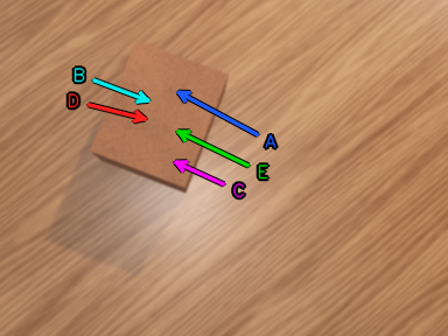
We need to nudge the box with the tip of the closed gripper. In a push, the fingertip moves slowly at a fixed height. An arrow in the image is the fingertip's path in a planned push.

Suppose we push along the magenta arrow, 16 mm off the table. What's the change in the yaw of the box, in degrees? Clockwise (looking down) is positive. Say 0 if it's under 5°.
24
